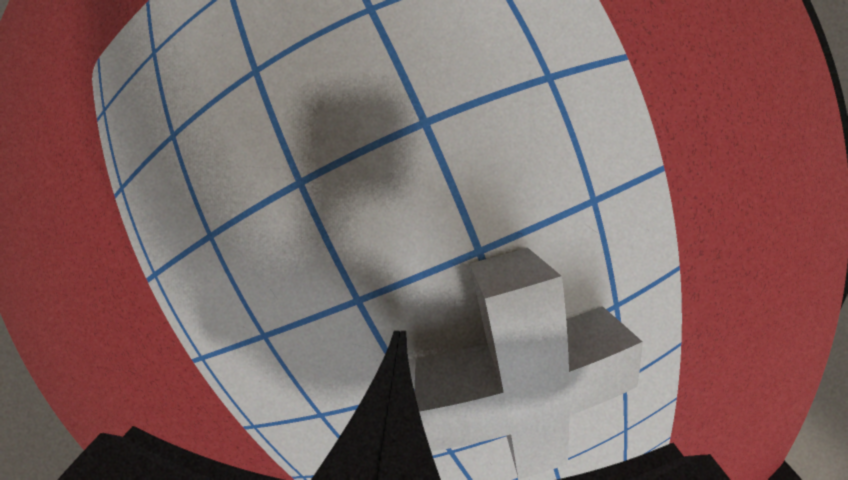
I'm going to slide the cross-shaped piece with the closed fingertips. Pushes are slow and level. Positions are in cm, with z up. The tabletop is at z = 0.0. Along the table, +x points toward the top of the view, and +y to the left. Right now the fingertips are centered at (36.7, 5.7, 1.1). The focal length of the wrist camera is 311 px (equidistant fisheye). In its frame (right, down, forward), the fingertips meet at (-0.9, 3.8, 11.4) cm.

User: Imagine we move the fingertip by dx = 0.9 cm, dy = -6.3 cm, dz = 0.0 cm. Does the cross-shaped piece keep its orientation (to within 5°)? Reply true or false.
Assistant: false

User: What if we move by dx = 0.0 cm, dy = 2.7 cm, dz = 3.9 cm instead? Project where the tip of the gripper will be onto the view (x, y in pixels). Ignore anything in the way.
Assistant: (300, 401)
